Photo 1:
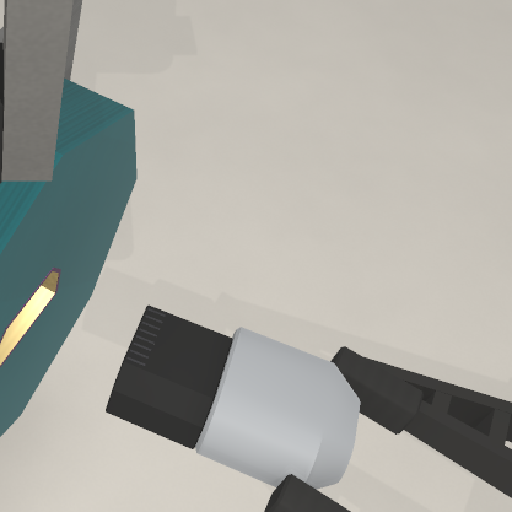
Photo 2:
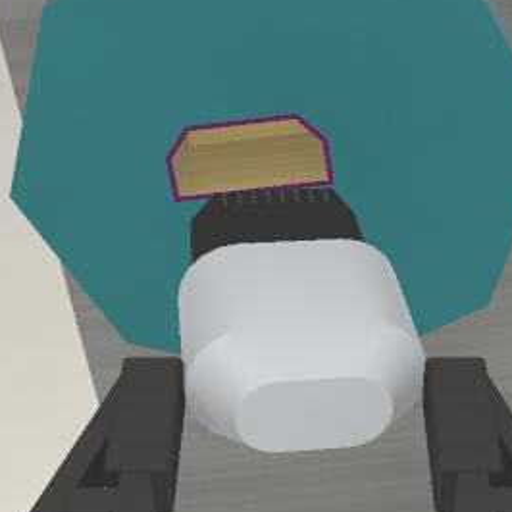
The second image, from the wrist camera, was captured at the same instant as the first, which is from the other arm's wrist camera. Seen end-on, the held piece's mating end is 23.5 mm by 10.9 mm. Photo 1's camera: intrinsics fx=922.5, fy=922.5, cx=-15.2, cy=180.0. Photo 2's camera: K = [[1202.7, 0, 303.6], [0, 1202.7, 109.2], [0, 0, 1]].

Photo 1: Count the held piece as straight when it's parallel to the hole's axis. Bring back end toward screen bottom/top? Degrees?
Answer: Toward screen bottom, 7°
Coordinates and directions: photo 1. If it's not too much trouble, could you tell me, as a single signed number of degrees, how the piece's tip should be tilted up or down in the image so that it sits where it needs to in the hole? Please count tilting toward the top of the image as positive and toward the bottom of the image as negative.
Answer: +7°
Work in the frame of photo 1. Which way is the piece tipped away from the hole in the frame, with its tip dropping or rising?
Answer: dropping
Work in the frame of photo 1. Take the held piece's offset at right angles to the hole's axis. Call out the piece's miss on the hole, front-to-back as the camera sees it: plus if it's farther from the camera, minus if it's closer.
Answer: +3 mm
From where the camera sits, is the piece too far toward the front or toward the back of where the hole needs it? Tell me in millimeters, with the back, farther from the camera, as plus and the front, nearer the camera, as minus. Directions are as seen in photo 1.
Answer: +3 mm
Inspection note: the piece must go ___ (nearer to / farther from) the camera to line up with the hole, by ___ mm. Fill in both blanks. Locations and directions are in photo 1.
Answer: Nearer to, 3 mm
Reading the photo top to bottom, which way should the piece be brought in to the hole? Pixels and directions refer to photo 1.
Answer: Toward the bottom
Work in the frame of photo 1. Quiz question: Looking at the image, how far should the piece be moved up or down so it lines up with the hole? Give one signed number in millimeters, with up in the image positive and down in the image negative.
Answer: -4 mm
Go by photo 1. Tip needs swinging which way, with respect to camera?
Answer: Away from the camera.
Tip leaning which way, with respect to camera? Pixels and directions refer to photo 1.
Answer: Toward the camera.
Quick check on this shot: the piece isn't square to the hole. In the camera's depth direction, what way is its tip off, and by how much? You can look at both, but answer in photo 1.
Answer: Toward the camera, 5°
